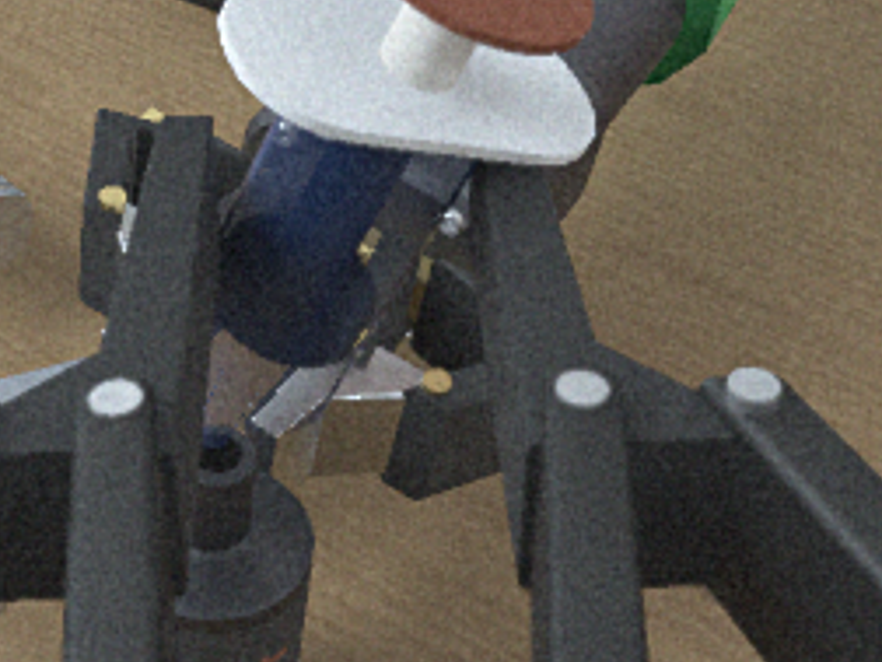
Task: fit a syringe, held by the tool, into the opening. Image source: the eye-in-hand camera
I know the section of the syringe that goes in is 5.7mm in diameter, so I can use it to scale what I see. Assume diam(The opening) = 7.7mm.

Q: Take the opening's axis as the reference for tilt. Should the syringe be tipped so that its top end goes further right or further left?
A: left
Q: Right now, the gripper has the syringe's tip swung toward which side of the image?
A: Left
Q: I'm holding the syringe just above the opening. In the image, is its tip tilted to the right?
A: No
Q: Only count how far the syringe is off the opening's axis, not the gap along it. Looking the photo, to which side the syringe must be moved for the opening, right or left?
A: Right
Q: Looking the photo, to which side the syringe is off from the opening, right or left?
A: Left
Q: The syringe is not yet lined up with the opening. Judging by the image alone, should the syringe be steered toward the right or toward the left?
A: Toward the right
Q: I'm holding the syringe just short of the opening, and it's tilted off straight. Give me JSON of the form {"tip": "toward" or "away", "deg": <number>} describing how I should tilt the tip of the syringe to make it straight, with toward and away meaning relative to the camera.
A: {"tip": "toward", "deg": 6}
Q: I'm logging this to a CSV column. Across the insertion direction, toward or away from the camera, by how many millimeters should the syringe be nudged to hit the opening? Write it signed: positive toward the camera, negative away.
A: -1.3
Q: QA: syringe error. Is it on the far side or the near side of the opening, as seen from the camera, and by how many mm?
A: Near side, 1.3 mm
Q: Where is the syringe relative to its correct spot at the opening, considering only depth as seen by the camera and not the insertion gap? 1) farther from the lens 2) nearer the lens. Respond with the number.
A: 2
